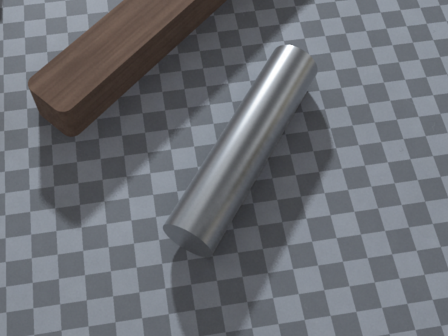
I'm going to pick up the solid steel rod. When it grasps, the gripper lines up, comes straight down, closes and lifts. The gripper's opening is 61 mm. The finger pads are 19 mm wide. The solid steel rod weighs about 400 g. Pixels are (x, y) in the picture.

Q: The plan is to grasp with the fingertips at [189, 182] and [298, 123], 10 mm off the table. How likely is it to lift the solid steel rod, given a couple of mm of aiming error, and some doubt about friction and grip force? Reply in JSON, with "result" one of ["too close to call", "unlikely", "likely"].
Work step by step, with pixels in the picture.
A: Way in: a finger hits the solid steel rod at [198, 186].
Answer: {"result": "unlikely"}
